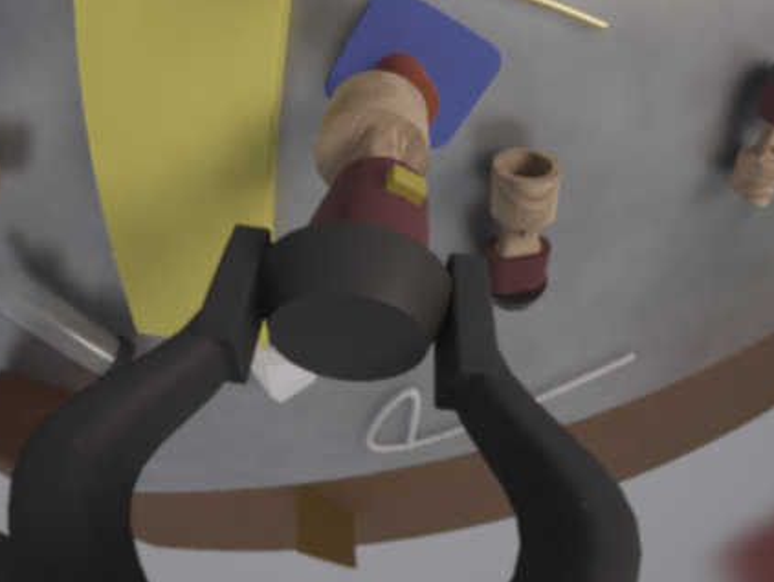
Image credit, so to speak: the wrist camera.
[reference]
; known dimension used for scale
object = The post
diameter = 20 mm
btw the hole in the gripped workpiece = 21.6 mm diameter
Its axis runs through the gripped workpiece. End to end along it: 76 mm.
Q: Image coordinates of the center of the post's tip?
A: (408, 105)
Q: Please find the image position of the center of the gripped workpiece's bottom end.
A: (377, 115)
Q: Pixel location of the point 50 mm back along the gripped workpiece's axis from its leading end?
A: (361, 232)
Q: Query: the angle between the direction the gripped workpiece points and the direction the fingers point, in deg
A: 0°
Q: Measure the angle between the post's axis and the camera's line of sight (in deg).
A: 23°
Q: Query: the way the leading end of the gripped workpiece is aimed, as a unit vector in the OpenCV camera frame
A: [0.07, -0.70, 0.71]
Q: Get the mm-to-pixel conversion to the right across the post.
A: 3.1
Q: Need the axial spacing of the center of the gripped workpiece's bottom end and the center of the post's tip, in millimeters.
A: 11.5 mm
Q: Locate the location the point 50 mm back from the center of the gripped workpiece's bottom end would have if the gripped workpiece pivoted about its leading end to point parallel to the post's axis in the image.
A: (396, 216)
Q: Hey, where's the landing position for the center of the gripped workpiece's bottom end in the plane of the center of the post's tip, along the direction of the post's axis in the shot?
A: (374, 101)
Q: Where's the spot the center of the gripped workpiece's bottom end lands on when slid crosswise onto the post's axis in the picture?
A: (414, 119)
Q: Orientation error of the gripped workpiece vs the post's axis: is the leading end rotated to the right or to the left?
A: Right
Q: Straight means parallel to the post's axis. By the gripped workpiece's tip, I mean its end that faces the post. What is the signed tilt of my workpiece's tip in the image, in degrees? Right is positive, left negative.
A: 9°
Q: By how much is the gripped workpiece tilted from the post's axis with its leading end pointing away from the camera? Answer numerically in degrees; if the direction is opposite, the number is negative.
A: -2
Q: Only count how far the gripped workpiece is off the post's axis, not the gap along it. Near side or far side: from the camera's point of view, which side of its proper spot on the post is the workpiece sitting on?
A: Near side
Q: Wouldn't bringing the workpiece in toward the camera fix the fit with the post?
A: No
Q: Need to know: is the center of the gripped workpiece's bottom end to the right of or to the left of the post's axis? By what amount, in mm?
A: Left, 10.2 mm
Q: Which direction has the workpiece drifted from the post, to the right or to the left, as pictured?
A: It has drifted to the left.
